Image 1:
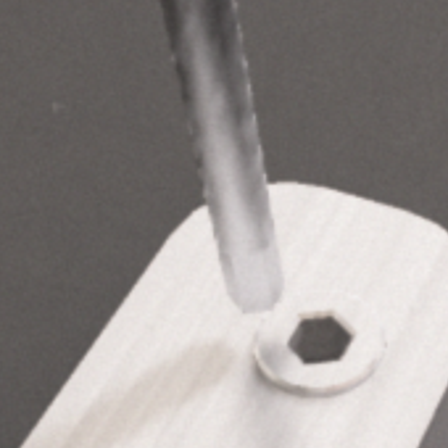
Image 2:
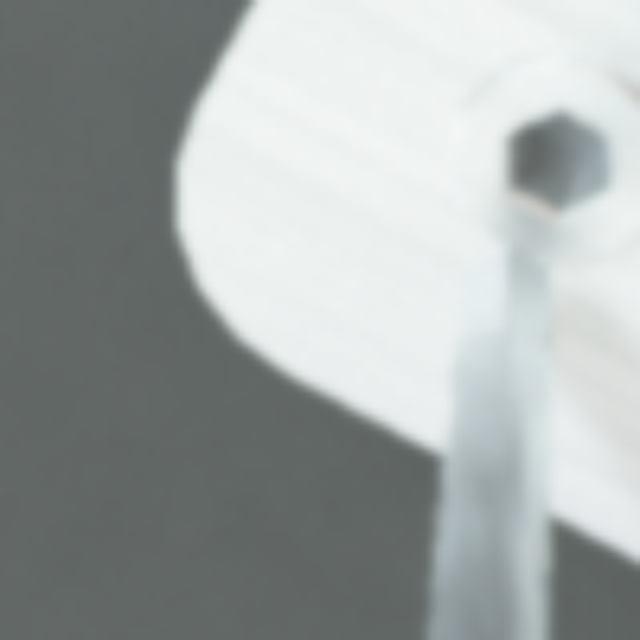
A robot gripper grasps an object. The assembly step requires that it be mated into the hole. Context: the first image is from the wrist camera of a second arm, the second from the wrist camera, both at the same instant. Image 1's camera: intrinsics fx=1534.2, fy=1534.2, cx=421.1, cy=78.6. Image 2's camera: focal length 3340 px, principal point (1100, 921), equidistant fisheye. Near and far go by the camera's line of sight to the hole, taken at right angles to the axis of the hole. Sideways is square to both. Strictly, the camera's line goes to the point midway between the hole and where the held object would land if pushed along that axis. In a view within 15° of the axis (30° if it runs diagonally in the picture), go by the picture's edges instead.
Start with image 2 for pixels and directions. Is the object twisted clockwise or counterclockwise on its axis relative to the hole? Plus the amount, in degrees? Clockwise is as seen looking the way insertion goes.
0 degrees
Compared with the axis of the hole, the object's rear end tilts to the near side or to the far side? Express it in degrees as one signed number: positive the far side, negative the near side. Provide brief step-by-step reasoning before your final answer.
If it were straight, the object would be seen about 26° from end-on
It's seen about 27° from end-on
Its rear end leans 27 - 26 = 1° to the far side, so its tip points to the near side
So: 1
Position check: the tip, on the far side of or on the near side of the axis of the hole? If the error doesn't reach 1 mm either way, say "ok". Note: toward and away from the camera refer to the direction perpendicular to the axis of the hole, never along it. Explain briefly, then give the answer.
Image 2: tip at (509, 288), hole at (559, 166)
Image 1: tip at (256, 293), hole at (319, 337)
Let g be the gap along the axis, d the offset away from image 2's camera, and s the offset to the right in image 2
s ≈ -0.3 mm
In image 2 it looks 7.4 mm out along the axis: 0.41 g + 0.91 d = 7.4
In image 1 it looks 4.7 mm out along the axis: 0.63 g + 0.24 d - 0.74 s = 4.7
Solving: g = 4.8 mm, d = 6.0 mm
So: Far side
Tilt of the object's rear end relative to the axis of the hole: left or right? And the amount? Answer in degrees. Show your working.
Tip at (509, 288)
30 mm back along its center line: (491, 572)
If it were straight, that would be at (418, 549)
The difference has a component of 76.9 px right
At about 20.61 px/mm, that's 76.9 / 20.61 = 3.7 mm
Its rear end leans asin(3.7 / 30) = 7° that way, so its tip points left
So: 7 degrees right
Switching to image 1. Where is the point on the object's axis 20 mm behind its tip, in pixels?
(230, 163)
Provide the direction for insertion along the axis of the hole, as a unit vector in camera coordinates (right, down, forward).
[0.01, 0.75, 0.66]
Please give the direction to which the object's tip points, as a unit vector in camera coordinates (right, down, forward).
[0.03, 0.66, 0.75]
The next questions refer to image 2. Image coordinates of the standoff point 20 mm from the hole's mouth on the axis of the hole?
(506, 316)
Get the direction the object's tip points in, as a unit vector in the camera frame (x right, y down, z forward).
[-0.12, -0.62, 0.78]
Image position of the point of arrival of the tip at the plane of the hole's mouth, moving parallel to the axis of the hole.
(522, 254)
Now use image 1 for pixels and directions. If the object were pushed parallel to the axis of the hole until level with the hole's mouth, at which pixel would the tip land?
(260, 325)
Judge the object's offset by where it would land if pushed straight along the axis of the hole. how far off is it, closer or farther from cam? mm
farther, 2.3 mm
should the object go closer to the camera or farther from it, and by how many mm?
closer to the camera, 2.3 mm
